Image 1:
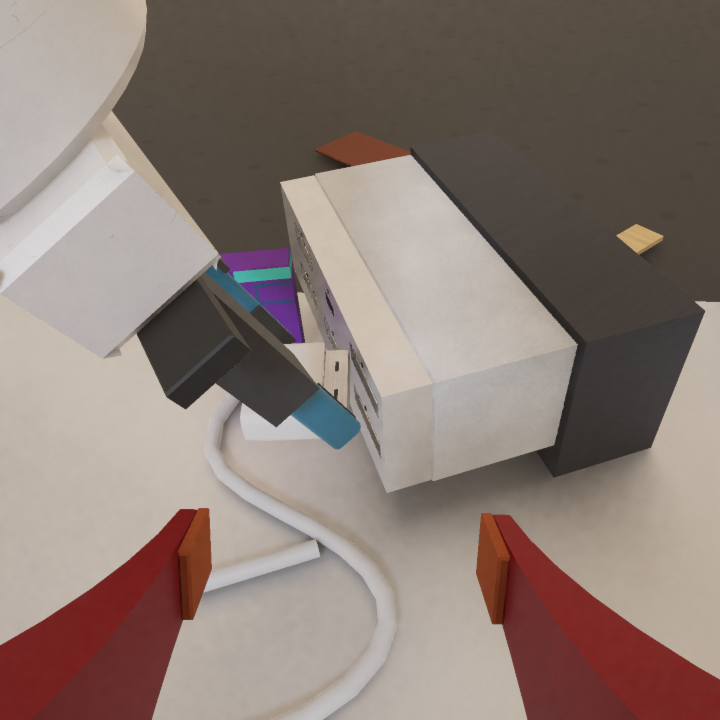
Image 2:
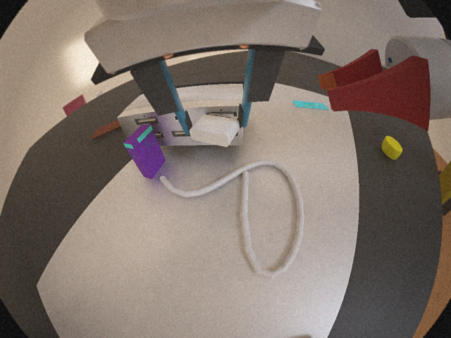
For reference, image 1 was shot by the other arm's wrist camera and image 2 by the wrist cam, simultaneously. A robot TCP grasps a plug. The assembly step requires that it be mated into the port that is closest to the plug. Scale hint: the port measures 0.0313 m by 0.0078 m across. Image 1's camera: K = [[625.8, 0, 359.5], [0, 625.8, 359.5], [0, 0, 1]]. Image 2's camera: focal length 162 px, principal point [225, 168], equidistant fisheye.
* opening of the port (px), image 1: [363, 378]
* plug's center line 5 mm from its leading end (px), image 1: [334, 387]
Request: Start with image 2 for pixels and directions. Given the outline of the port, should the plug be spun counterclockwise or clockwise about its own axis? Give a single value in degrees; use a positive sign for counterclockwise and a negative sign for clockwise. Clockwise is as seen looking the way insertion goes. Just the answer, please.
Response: 0.0
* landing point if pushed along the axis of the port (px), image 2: [224, 114]
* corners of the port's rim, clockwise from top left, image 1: [350, 342], [377, 401], [378, 417], [351, 358]
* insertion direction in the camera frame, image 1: [0.95, -0.24, 0.18]
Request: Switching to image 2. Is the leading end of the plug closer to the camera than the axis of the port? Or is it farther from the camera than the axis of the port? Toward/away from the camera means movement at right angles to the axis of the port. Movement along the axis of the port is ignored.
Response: closer
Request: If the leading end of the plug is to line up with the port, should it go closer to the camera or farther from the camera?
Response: farther
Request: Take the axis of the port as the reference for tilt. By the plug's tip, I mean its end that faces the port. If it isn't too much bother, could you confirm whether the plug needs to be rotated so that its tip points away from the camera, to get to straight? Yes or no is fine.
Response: Yes
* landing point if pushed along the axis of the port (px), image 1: [366, 382]
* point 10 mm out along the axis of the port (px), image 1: [336, 385]
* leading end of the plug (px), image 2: [224, 117]
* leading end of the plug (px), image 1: [349, 387]
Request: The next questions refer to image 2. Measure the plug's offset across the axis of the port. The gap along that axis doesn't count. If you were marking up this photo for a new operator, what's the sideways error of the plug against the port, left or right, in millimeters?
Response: Right, 3 mm
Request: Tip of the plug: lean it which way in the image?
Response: Left
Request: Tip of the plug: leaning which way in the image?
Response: Right
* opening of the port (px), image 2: [221, 115]
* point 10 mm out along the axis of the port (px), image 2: [220, 120]
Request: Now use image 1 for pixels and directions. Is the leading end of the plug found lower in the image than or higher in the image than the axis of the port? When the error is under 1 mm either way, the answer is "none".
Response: lower
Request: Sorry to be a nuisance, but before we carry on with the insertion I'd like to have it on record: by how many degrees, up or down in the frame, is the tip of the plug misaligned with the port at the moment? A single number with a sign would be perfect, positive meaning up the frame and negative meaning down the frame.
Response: -12.2°
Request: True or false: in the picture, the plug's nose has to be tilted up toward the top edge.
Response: True
